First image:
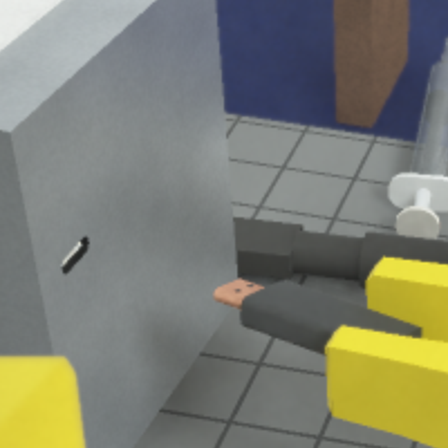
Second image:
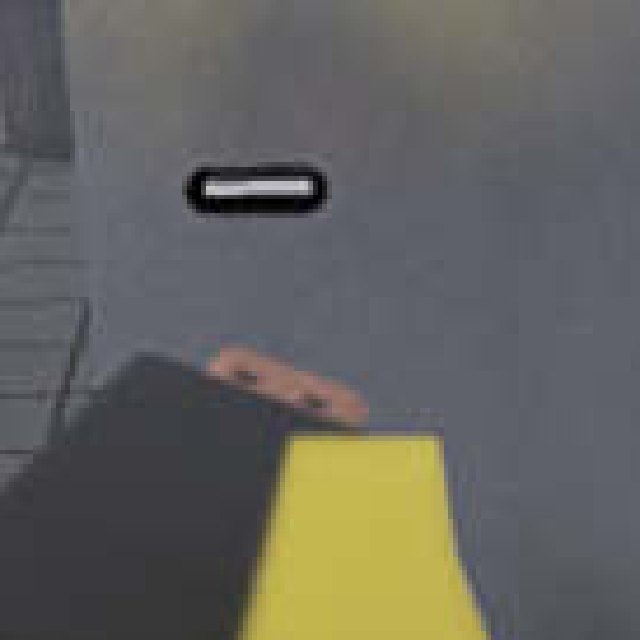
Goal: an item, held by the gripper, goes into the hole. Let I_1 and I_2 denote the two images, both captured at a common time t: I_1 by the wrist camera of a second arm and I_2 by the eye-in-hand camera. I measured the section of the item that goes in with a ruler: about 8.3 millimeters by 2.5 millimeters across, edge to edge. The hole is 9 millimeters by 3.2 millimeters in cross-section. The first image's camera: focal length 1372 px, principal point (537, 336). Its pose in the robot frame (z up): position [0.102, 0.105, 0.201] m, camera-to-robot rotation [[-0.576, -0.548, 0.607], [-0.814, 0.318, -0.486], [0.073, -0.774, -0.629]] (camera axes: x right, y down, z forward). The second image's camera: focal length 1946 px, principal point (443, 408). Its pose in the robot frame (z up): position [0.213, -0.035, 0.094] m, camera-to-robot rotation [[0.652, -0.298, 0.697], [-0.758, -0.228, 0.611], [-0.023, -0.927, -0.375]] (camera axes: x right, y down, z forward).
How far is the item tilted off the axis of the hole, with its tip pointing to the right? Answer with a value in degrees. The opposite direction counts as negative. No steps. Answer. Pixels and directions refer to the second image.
10

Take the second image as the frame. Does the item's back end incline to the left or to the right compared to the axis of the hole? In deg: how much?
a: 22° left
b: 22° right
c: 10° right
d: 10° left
d

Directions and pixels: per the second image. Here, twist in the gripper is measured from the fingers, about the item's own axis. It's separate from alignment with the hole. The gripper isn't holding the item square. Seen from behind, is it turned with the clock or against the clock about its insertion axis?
It's turned with the clock.

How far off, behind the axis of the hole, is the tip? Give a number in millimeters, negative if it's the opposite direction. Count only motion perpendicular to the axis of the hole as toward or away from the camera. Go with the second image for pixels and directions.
2.3

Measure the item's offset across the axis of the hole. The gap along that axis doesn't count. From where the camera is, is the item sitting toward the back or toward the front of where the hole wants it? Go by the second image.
back

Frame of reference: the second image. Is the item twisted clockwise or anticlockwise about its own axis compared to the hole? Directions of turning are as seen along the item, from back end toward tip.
Clockwise

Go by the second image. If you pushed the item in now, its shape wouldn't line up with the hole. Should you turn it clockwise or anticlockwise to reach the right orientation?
Turn it anticlockwise.
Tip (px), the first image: (226, 289)
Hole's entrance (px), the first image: (75, 255)
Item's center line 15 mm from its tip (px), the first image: (302, 316)
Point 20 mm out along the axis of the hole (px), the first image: (186, 279)
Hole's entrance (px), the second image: (256, 190)
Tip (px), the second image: (291, 388)
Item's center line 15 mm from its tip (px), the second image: (204, 506)
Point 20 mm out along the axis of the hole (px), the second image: (222, 292)
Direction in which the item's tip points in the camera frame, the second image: [0.18, -0.36, 0.91]
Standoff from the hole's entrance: 25.2 mm
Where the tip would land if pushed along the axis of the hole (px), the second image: (320, 244)
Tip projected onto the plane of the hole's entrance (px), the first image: (89, 259)

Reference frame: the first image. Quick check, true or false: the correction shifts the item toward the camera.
True
